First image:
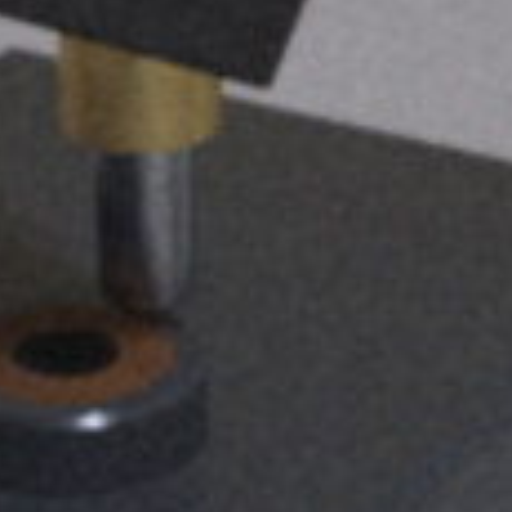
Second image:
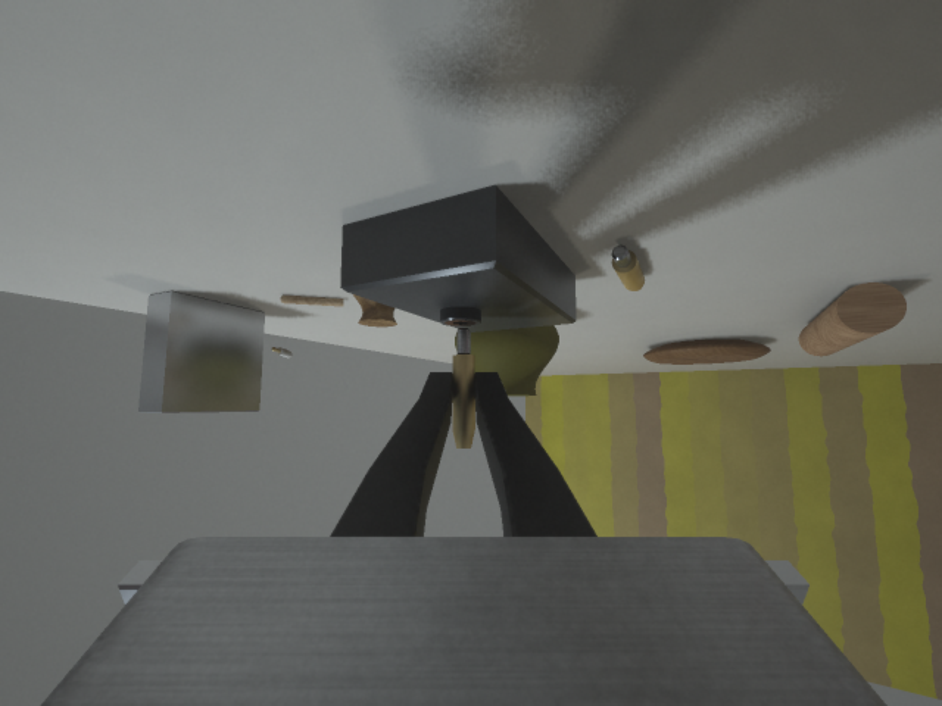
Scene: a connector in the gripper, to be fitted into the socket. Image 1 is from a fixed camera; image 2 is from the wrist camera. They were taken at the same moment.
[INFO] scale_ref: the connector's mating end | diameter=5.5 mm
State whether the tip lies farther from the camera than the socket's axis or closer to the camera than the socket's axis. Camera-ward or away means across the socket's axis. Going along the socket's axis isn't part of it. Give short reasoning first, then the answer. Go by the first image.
The first image: tip at (148, 301), socket at (65, 353)
The second image: tip at (463, 328), socket at (460, 323)
Let g be the gap along the axis, d the offset away from the first image's camera, and s the offset to the right in the first image
s ≈ 4.7 mm
In the first image it looks 2.8 mm out along the axis: 0.89 g + 0.45 d - 0.01 s = 2.8
In the second image it looks 1.3 mm across the axis (right is positive): 0.87 d - 0.49 s = 1.3
Solving: g = 1.1 mm, d = 4.1 mm
Answer: farther
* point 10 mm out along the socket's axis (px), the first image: (61, 187)
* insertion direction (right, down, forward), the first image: [0.02, 0.84, 0.54]
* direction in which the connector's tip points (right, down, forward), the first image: [0.04, 0.84, 0.55]
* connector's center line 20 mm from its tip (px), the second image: (463, 378)
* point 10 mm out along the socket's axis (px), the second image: (460, 348)
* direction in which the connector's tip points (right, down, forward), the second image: [0.00, -0.99, 0.13]
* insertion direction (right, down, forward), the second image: [0.00, -0.99, 0.11]
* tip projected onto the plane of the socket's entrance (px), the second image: (463, 326)
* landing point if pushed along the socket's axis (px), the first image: (148, 318)
